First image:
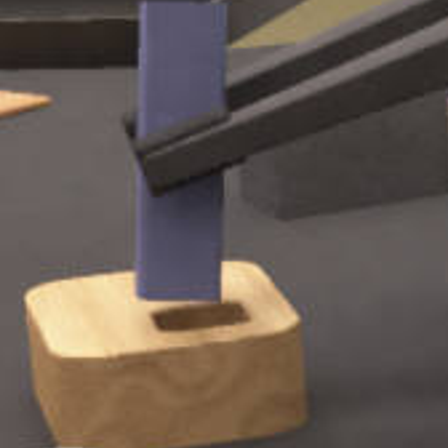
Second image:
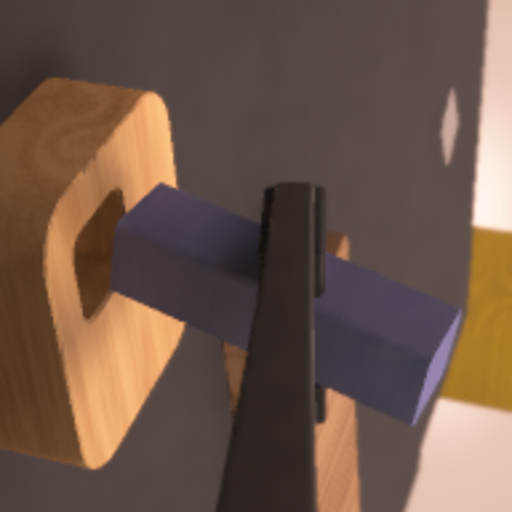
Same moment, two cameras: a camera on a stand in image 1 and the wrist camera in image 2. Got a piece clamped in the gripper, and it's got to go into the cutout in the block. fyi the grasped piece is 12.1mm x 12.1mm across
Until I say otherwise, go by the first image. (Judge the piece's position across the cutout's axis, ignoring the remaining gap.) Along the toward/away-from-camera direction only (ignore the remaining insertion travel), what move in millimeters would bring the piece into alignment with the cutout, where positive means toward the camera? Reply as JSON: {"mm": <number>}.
{"mm": -1.7}
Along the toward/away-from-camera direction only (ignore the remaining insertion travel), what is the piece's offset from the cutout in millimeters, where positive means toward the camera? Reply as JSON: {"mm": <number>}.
{"mm": 1.7}
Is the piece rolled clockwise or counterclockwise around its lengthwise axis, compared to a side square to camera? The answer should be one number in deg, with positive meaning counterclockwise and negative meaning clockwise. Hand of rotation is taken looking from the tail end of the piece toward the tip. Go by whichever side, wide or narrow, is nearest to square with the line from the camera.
5
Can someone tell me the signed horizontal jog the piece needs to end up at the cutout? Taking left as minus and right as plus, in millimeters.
+3.2 mm
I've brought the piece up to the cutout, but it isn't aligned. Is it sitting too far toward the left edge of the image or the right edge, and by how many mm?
The left edge, 3.2 mm
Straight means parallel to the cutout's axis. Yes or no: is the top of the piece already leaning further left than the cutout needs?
no
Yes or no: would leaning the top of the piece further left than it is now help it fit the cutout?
yes
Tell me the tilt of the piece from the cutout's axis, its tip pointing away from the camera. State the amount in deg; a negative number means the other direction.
-11
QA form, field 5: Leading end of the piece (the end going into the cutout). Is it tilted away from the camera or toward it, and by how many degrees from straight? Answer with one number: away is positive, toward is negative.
-11°
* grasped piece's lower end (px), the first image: x=177, y=298
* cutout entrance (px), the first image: x=201, y=315
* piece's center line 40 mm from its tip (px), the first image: x=183, y=26
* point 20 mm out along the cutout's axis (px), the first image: x=189, y=184
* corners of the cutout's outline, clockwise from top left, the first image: x=148, y=310, x=238, y=298, x=255, y=321, x=162, y=333
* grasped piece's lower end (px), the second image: x=137, y=236
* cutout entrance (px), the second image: x=103, y=254
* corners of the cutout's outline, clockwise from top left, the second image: x=119, y=182, x=131, y=263, x=87, y=328, x=72, y=245
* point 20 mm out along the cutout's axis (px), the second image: x=245, y=280
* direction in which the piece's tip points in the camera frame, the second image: [-0.90, -0.36, 0.24]
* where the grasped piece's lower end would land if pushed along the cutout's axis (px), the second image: x=113, y=232
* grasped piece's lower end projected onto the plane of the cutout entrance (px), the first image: x=179, y=320
